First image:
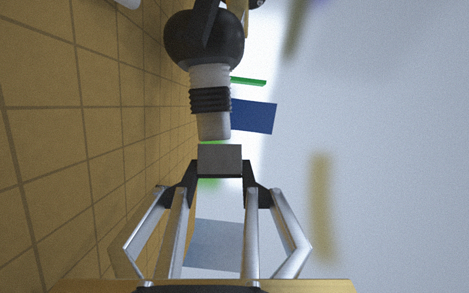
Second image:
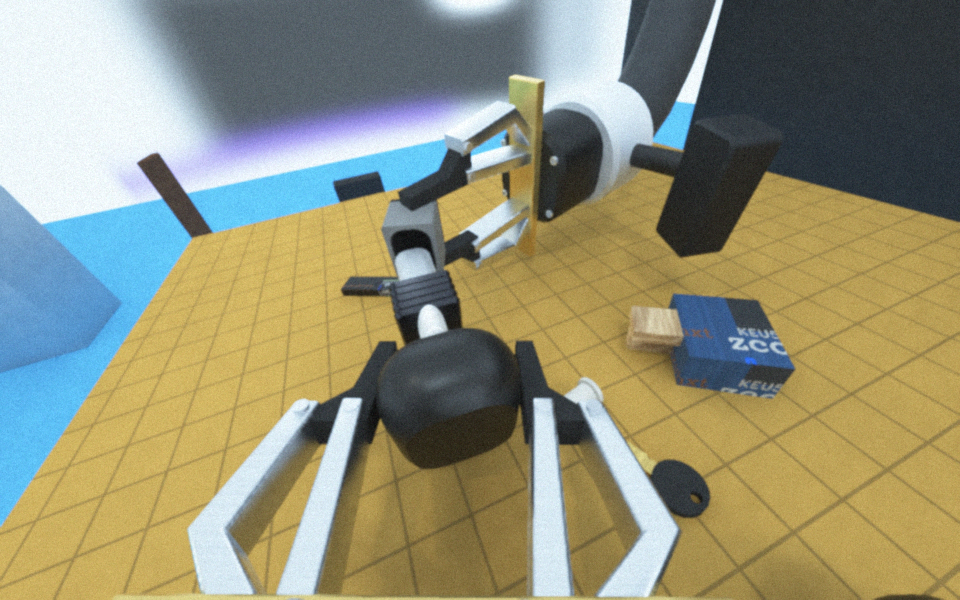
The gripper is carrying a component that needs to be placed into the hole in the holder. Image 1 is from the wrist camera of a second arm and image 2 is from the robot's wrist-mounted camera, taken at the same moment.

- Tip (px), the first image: (215, 139)
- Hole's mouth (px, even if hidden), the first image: (221, 145)
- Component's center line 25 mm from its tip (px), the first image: (212, 108)
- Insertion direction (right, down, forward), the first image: [0.00, 0.99, -0.12]
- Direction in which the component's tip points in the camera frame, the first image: [0.07, 0.98, 0.17]
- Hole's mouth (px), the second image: (414, 254)
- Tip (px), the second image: (415, 268)
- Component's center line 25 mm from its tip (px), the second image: (425, 305)
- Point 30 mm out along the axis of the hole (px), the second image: (406, 297)
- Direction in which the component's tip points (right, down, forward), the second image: [-0.31, -0.72, 0.63]
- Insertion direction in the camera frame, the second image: [-0.03, -0.72, 0.70]
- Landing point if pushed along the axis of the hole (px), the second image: (416, 262)
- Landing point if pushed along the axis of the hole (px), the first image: (215, 145)

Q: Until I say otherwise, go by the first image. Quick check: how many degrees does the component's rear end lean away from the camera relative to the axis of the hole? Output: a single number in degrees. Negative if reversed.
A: -16.0

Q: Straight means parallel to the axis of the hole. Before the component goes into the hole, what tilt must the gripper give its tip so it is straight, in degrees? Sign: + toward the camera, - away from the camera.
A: +16.0°
